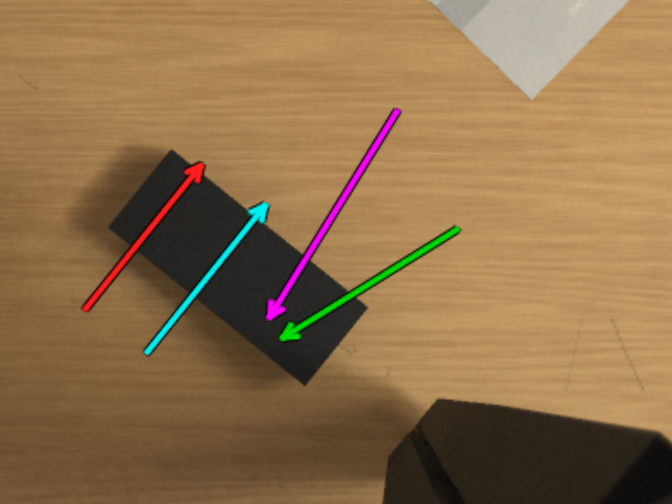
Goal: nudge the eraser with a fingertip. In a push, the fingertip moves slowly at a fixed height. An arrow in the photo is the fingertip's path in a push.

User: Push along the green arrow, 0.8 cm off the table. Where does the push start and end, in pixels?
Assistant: From (456, 229) to (282, 337)

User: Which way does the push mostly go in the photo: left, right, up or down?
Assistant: left

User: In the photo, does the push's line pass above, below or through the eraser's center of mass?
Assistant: Below it

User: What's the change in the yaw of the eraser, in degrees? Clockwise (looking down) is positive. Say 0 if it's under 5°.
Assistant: 41
